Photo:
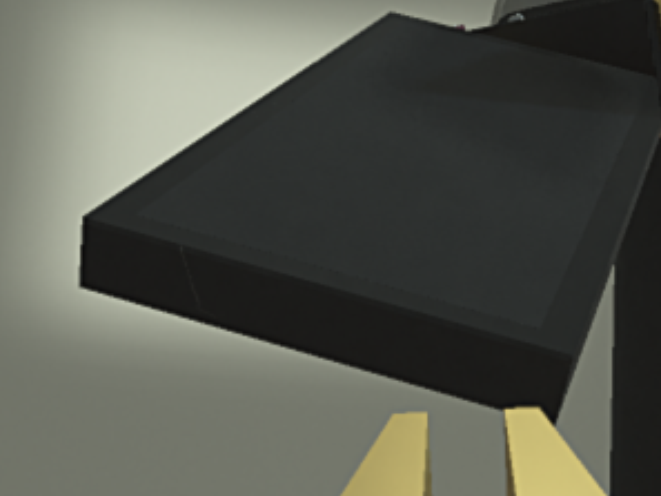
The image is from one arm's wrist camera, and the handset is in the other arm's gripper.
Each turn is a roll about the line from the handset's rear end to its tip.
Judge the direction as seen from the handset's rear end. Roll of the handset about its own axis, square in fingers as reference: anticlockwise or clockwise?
anticlockwise
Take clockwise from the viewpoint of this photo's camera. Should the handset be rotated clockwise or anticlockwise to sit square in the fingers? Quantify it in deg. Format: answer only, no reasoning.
anticlockwise, 25°
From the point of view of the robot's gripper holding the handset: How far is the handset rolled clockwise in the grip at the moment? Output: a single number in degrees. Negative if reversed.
-25
